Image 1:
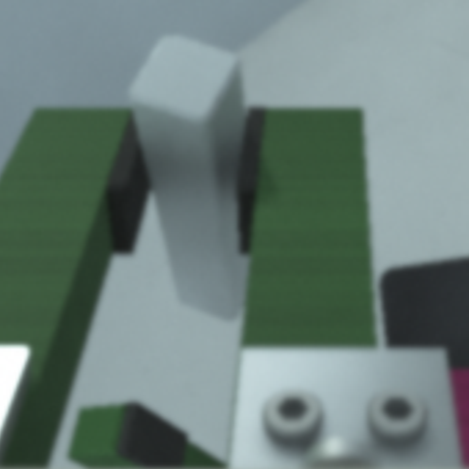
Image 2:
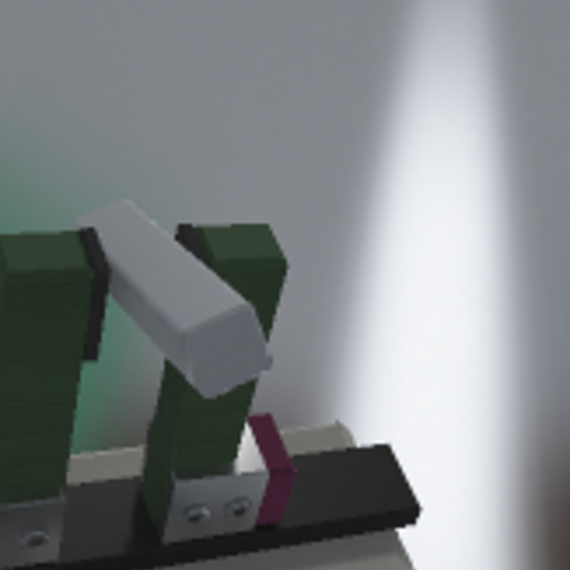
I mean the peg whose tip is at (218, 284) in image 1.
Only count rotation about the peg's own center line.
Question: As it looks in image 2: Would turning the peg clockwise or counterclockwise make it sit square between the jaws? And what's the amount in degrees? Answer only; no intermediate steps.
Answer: 21 degrees clockwise
